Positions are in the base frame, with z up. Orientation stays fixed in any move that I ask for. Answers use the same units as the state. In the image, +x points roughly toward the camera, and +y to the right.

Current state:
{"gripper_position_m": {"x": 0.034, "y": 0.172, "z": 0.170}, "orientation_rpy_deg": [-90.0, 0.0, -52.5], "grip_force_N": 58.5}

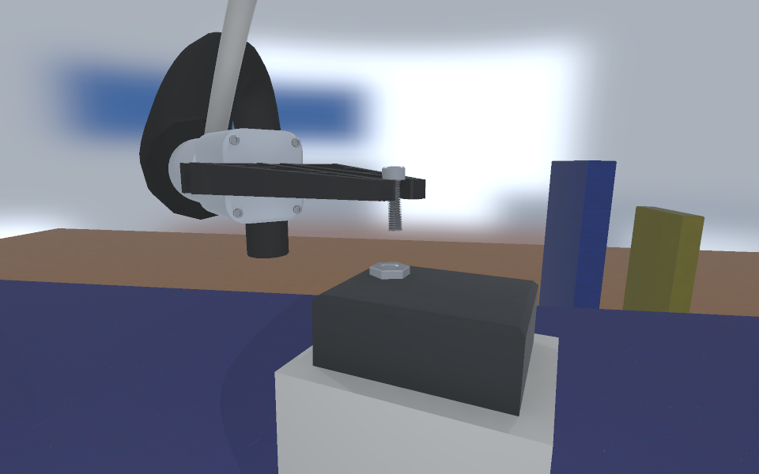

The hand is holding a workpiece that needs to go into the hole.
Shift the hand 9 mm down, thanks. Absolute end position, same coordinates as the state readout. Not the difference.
{"x": 0.034, "y": 0.172, "z": 0.161}
